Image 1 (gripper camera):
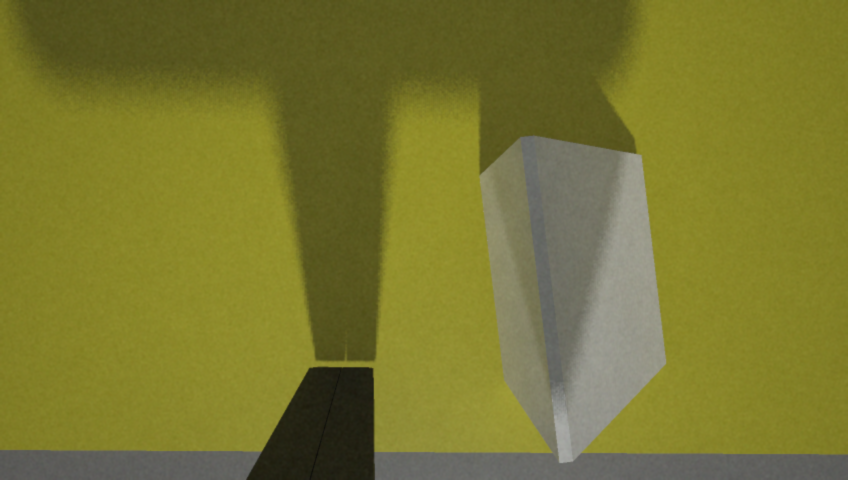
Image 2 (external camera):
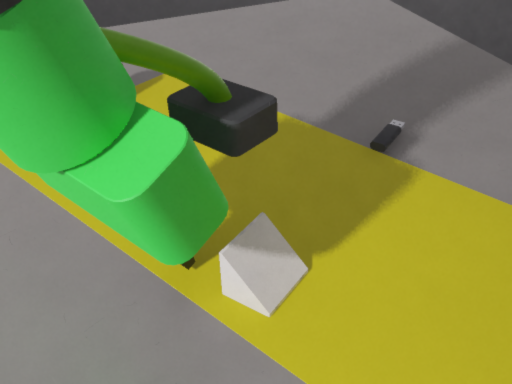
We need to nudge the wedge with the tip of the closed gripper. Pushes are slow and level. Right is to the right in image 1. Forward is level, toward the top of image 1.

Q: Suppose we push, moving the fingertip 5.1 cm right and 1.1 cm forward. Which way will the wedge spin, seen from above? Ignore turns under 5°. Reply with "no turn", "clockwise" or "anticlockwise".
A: anticlockwise

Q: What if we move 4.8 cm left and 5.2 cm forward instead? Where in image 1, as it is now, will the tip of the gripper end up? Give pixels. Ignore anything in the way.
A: (121, 141)

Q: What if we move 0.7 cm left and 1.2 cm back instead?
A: (311, 431)

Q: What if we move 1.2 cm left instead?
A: (286, 378)
